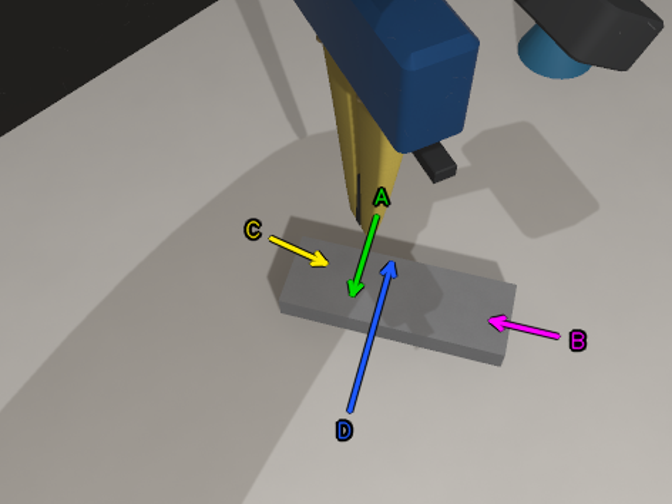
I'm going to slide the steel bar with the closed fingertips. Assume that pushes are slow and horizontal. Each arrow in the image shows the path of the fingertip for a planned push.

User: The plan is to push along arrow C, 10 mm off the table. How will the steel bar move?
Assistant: It slides along with almost no turn.
